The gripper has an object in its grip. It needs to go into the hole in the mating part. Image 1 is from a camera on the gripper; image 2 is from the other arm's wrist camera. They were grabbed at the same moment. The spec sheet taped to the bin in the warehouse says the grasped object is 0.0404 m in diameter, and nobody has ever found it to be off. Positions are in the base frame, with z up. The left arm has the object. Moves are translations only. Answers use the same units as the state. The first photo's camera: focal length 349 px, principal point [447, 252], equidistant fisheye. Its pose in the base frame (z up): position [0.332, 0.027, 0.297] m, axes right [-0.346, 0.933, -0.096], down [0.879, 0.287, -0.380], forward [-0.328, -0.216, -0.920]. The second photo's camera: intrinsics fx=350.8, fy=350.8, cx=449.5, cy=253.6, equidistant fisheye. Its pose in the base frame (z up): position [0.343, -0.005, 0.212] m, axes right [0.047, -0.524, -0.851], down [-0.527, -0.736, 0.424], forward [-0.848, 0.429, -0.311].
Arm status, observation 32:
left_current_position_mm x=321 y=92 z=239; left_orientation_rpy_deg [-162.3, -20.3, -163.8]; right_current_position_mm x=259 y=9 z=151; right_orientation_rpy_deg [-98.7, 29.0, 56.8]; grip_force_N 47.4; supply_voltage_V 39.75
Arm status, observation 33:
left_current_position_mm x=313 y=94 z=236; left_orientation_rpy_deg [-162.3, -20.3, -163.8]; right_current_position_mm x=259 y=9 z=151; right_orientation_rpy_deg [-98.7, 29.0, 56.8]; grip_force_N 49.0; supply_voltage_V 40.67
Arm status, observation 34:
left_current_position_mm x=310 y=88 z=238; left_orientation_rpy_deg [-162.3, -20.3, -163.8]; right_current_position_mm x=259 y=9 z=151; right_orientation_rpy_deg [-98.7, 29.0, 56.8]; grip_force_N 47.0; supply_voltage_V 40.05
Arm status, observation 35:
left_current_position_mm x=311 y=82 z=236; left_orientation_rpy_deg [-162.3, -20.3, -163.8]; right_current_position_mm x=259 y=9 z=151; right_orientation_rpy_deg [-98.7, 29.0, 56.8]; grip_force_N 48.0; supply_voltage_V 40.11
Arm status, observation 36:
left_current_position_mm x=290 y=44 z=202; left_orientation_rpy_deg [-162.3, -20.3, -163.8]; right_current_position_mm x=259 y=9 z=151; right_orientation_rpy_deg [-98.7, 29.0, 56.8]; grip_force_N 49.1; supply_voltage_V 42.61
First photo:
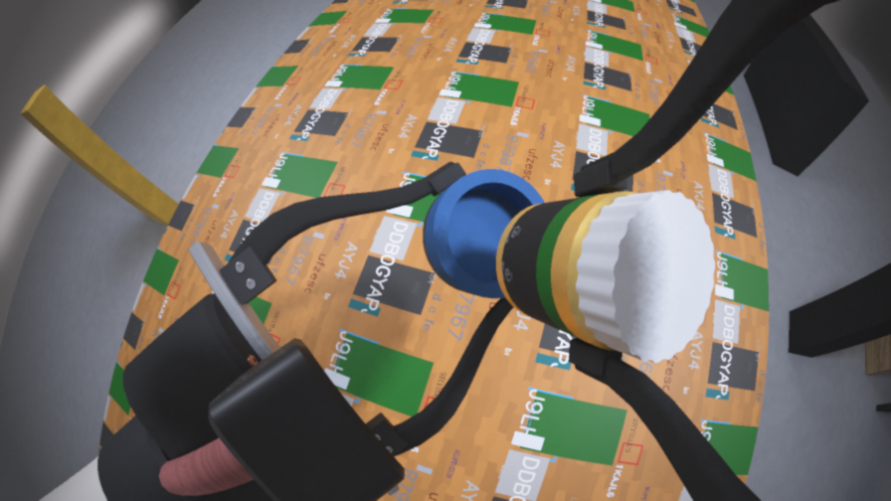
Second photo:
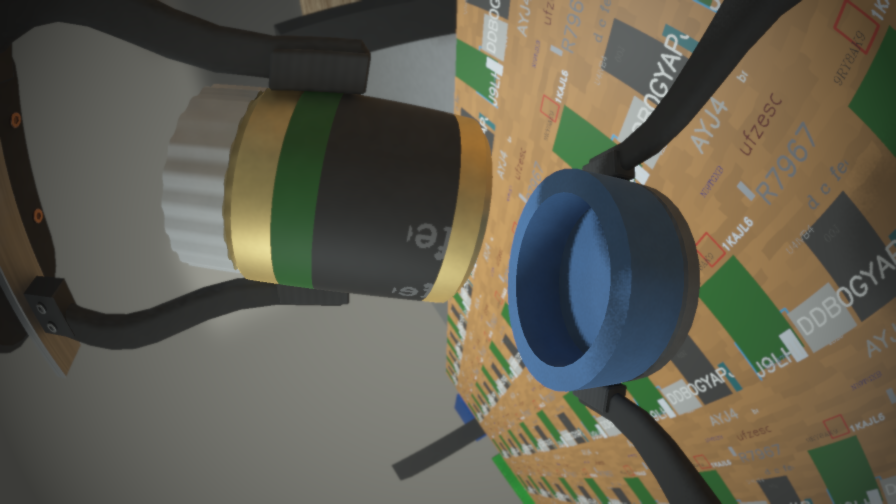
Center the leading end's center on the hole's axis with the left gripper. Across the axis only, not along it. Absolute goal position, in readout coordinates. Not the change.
x=283 y=34 z=209

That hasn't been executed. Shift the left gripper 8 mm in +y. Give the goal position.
x=290 y=52 z=202
